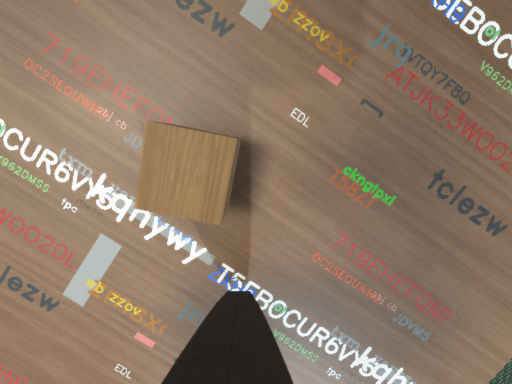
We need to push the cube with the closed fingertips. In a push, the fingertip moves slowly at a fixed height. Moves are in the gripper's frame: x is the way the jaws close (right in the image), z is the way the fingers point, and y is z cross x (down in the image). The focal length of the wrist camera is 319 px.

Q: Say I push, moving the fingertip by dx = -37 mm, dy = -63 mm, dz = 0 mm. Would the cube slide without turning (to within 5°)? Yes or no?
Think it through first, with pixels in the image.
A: The push goes from (238, 296) to (153, 170).
In the image, it goes mostly up.
The center of mass is at (193, 169). Projected to the push's height, it's at (197, 167).
The push's line passes left of the center of mass.
Pushing up, left of the center of mass, turns it clockwise.
Answer: No

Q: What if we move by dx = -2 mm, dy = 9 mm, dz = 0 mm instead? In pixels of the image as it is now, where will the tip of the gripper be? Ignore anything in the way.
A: (235, 313)
